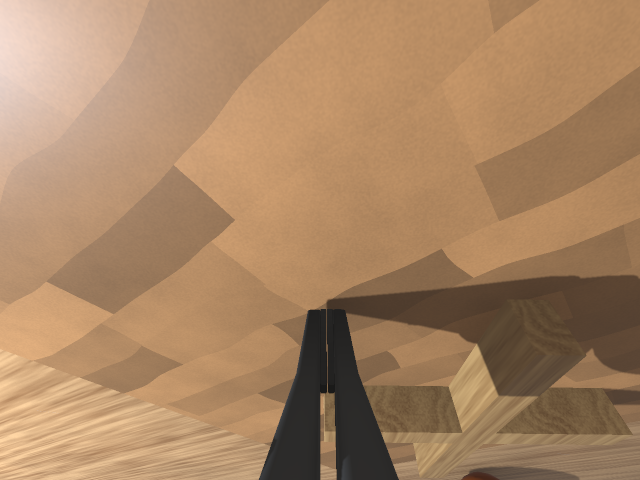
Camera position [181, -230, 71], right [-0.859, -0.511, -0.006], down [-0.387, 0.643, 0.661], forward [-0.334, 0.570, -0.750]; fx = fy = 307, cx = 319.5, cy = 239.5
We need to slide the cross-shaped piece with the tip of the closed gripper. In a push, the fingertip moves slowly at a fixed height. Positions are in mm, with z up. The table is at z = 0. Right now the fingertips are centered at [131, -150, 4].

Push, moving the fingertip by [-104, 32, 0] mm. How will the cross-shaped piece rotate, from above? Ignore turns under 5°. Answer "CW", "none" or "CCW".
none

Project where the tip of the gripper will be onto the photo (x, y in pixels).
[459, 403]

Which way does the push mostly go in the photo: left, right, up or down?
right

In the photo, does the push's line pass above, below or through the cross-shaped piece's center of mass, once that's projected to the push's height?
Through it
